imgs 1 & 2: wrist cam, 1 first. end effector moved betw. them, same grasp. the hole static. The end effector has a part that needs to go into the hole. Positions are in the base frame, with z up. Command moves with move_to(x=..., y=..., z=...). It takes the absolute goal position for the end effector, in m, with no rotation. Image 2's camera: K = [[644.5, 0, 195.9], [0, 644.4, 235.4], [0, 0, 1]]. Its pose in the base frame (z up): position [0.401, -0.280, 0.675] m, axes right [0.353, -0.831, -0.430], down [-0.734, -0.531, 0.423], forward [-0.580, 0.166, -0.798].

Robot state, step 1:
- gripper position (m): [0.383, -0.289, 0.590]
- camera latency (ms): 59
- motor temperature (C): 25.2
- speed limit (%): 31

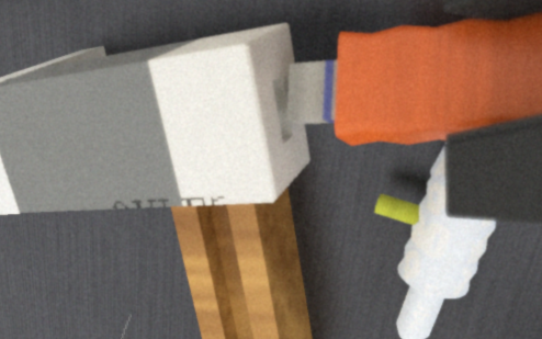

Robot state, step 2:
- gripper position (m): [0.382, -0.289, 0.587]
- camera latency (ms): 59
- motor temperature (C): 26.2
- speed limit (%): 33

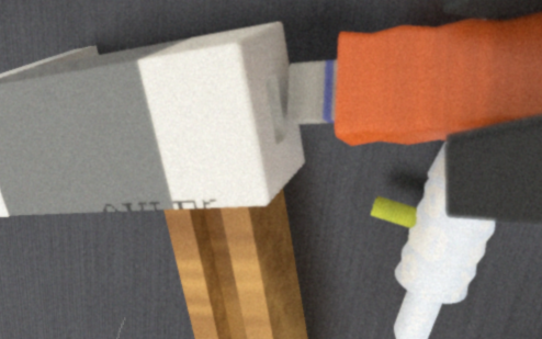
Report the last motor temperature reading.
26.2 C

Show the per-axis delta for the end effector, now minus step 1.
[-0.001, 0.000, -0.003]

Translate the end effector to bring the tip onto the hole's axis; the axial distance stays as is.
move_to(x=0.381, y=-0.290, z=0.591)
